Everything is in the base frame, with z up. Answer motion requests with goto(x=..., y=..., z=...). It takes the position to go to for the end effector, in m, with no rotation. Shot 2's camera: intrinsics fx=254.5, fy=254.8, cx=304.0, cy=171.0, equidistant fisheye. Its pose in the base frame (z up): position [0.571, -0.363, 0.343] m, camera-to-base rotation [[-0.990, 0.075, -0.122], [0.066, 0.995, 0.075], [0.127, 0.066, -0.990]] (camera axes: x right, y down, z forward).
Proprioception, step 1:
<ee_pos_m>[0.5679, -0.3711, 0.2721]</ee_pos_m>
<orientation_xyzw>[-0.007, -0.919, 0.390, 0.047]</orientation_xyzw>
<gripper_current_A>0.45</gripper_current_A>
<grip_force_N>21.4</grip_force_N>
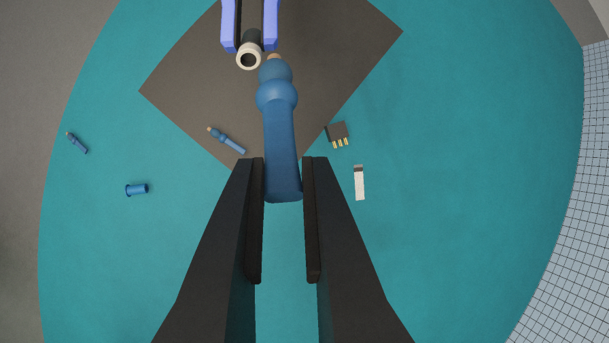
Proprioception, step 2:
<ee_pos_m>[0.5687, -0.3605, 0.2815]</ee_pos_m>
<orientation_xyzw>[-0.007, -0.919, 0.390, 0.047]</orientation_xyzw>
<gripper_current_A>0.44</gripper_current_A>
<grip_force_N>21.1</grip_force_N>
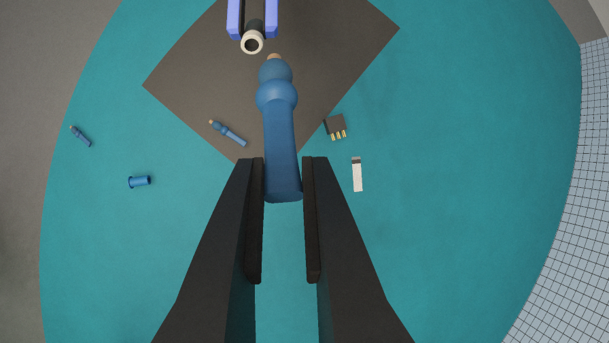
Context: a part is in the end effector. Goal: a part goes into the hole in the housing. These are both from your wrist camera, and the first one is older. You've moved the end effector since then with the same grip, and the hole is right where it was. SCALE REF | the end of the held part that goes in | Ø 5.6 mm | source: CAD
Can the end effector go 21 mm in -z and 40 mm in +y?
goto(x=0.5687, y=-0.3205, z=0.2605)
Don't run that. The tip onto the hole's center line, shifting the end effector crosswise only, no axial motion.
goto(x=0.5786, y=-0.3608, z=0.2810)
